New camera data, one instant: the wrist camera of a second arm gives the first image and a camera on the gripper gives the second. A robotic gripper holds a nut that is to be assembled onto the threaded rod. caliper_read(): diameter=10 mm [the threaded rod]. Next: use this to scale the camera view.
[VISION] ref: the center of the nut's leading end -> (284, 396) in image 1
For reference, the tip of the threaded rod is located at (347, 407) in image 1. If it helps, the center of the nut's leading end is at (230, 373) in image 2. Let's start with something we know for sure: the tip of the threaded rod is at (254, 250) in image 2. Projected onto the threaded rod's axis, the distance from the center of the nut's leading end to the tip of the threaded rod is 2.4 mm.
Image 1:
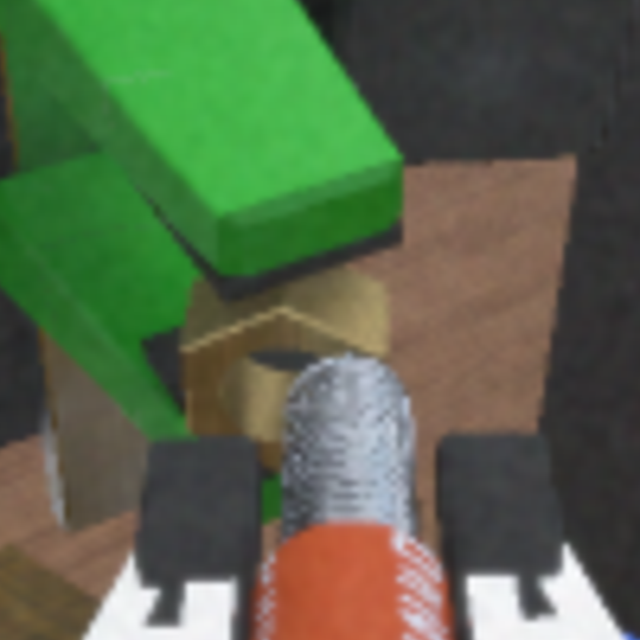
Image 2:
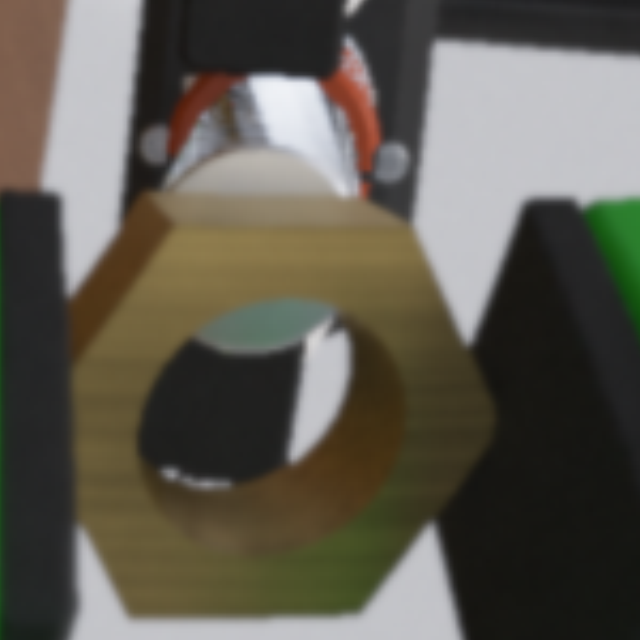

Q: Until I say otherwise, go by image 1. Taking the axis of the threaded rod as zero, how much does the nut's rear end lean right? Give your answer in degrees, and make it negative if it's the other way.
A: 2.6

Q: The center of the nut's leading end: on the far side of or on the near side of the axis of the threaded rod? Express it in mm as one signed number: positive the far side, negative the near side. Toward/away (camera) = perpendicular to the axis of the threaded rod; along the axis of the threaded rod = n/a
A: 0

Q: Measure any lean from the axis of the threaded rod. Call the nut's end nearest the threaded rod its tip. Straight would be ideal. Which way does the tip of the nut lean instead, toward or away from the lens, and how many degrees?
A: Away from the lens, 14.6°

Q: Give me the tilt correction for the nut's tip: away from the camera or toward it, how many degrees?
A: Toward the camera, 14.6°

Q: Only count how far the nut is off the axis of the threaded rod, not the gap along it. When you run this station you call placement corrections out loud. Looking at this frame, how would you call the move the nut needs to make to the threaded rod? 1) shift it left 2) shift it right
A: 2

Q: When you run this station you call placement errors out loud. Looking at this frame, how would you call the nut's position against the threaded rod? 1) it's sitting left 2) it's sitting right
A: 1
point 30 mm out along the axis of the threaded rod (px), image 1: (345, 249)
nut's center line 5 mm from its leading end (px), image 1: (288, 354)
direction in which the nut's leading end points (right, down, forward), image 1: [0.00, 0.68, -0.73]
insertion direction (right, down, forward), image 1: [0.05, 0.47, -0.88]
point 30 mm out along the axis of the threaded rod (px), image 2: (198, 504)
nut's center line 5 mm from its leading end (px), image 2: (254, 405)
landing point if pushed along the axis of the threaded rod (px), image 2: (233, 357)
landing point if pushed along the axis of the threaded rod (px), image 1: (284, 411)

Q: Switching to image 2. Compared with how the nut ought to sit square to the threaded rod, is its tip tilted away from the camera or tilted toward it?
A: Away from the camera

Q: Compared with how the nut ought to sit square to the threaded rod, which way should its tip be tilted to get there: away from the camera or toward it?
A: Toward it
